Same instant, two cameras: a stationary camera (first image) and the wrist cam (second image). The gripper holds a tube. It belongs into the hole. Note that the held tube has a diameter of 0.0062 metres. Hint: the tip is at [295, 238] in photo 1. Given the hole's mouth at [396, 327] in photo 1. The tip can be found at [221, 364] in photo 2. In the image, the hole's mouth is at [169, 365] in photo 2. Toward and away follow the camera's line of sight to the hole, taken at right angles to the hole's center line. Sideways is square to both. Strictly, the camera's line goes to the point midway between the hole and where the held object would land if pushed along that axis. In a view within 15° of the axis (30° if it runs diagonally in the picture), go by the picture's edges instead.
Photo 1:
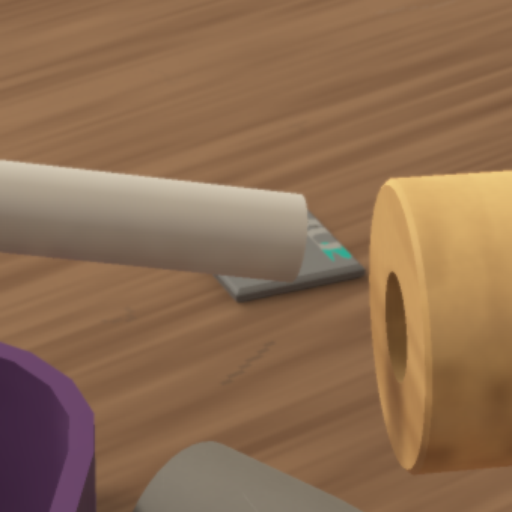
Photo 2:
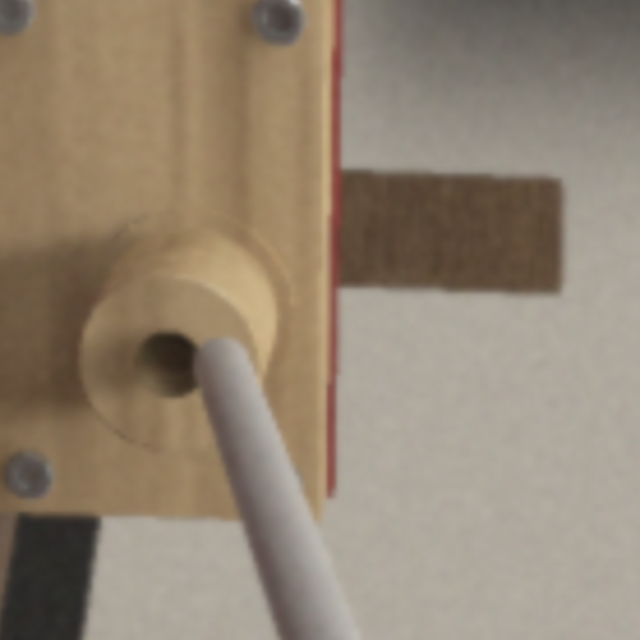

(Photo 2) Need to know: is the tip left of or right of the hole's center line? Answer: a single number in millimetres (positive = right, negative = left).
5.2

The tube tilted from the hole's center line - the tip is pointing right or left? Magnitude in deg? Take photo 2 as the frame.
left, 11°

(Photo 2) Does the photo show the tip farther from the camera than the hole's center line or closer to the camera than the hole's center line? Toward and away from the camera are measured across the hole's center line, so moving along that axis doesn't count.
closer

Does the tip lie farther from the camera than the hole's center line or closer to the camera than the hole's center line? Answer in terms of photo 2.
closer
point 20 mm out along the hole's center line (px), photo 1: [109, 349]
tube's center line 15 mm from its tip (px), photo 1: [80, 214]
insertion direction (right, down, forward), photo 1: [0.96, -0.07, 0.28]
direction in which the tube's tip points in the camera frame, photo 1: [0.92, 0.10, 0.37]
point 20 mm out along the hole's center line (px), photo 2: [147, 420]
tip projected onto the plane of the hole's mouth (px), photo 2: [226, 347]
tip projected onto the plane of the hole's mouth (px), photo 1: [392, 231]

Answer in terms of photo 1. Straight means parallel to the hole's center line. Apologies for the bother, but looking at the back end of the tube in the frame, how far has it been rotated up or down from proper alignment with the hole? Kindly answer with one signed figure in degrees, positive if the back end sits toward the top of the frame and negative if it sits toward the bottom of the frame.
+10°
